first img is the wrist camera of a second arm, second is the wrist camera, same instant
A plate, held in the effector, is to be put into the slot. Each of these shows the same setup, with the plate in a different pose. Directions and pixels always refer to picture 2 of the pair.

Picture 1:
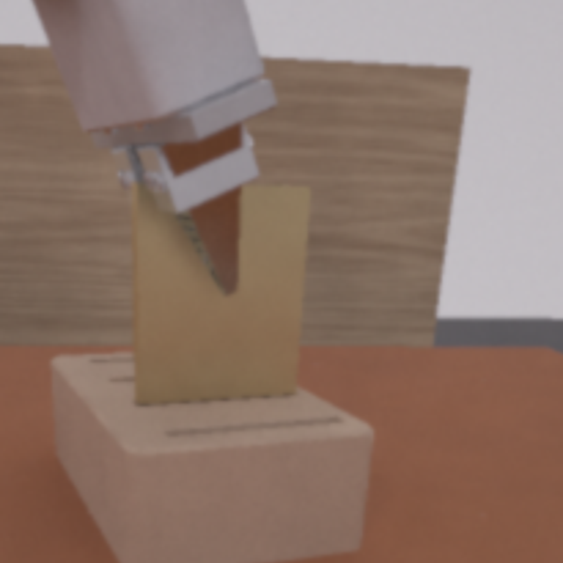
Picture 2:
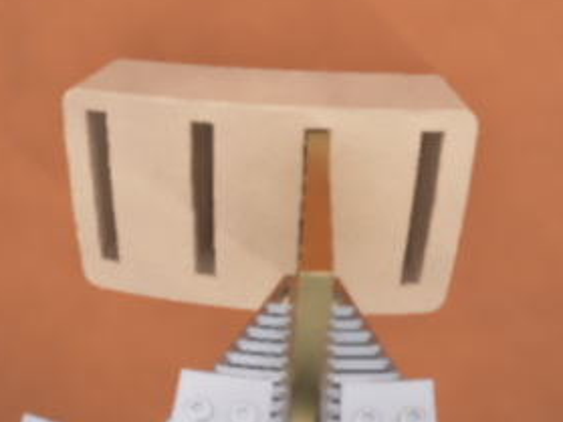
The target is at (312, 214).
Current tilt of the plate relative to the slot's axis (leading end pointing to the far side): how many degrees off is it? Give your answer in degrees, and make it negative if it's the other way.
0
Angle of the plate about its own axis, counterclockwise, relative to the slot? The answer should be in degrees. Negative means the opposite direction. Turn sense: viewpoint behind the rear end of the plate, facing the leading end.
0
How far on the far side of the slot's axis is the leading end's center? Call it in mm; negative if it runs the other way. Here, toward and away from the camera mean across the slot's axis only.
0.0
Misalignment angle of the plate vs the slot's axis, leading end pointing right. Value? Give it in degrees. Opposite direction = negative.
0
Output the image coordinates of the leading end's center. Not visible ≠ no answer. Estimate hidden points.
(312, 214)

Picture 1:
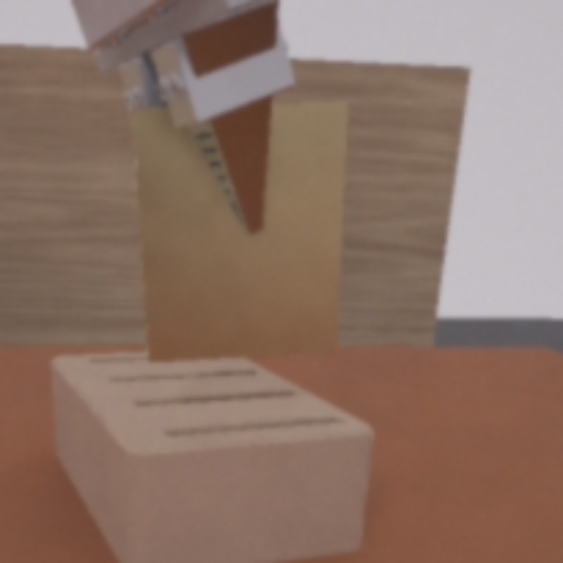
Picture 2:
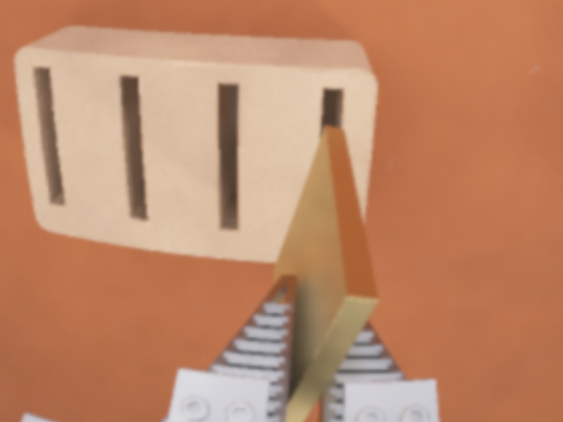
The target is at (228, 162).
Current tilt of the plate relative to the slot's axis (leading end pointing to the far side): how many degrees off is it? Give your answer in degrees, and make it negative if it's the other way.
-4
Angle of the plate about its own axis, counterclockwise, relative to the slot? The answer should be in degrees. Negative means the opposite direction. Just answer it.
-13
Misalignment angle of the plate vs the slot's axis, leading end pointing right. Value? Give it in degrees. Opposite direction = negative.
-3
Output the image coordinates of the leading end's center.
(306, 204)

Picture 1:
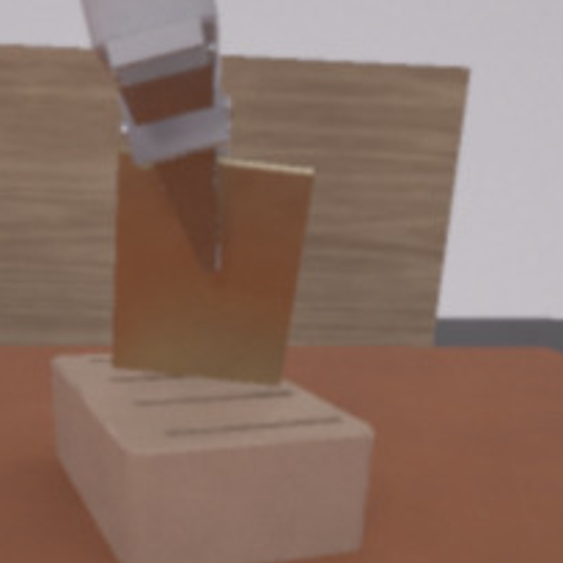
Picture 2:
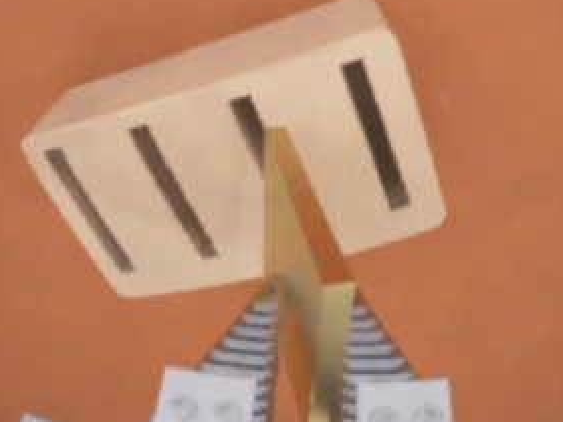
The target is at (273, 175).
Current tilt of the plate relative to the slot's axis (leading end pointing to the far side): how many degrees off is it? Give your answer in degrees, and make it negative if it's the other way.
5
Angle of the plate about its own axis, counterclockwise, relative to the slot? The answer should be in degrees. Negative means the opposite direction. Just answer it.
-22
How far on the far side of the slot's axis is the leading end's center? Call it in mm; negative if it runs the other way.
6.8
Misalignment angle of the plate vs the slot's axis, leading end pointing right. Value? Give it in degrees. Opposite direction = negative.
-11
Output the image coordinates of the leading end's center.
(273, 208)

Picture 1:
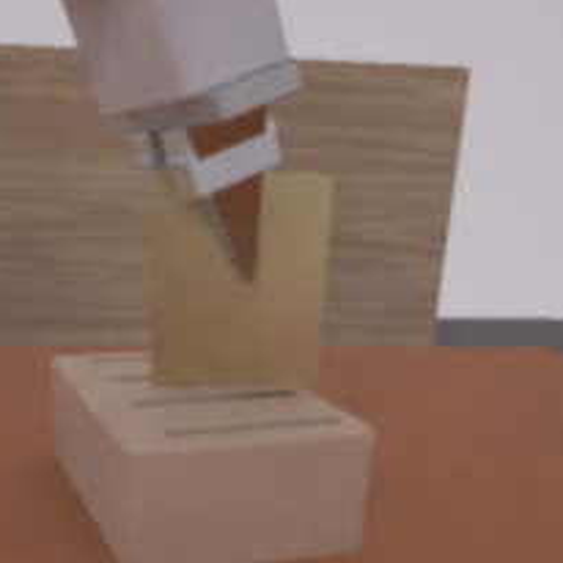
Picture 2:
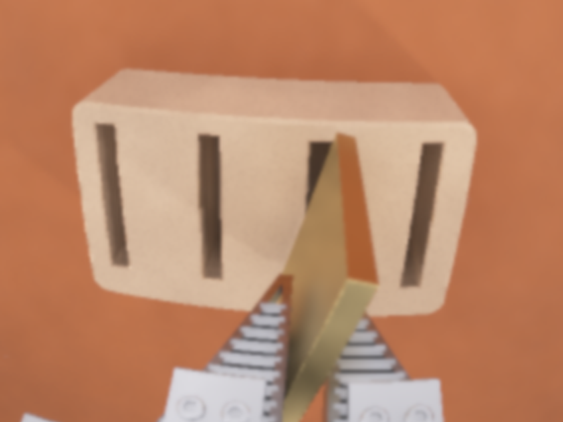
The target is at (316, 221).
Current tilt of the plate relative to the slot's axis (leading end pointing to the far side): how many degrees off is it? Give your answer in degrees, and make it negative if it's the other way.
0
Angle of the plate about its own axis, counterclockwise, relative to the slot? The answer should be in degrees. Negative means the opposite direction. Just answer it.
-15
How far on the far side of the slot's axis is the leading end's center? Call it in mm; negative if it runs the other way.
-5.8
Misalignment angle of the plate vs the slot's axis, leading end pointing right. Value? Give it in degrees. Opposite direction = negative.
0
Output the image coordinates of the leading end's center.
(316, 212)

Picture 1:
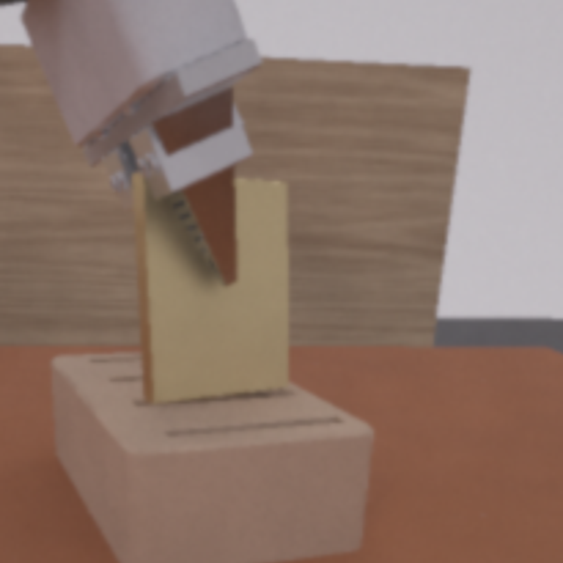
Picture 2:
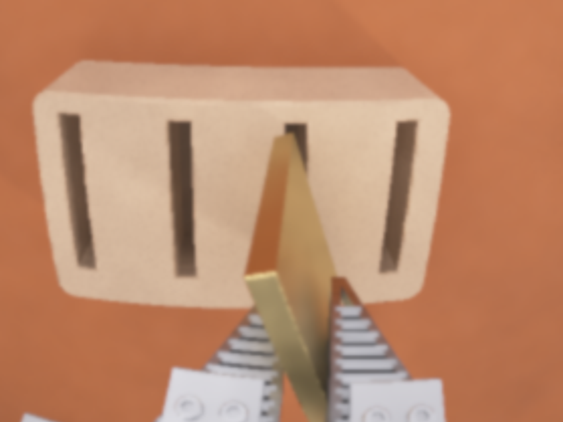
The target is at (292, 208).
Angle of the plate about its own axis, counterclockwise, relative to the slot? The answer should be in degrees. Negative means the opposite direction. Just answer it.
18
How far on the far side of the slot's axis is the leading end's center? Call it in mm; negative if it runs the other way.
1.9
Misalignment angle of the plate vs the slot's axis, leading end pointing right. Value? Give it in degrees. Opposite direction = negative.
8
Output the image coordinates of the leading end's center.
(308, 214)

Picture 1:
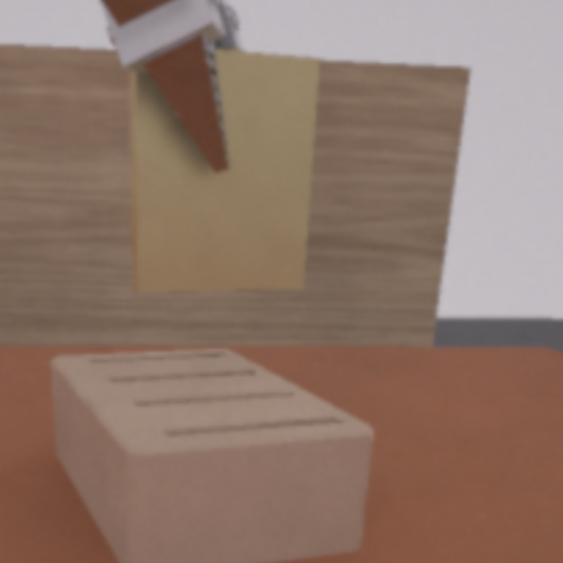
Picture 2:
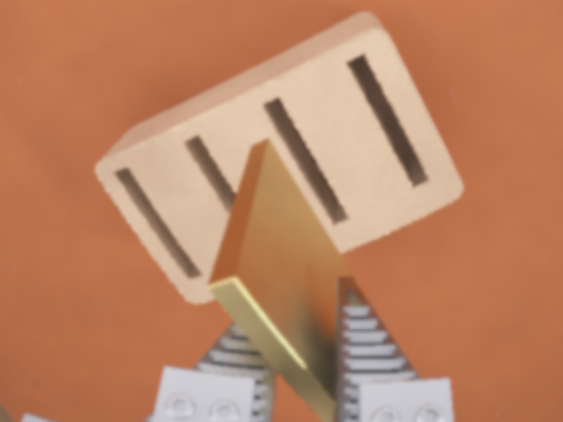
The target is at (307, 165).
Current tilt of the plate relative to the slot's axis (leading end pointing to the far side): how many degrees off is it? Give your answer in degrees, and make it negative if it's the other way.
0
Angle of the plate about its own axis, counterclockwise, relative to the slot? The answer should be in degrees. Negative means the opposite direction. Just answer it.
0
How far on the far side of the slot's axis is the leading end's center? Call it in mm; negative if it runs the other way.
0.0
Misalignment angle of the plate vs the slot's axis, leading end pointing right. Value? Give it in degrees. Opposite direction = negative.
0
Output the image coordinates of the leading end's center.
(305, 214)
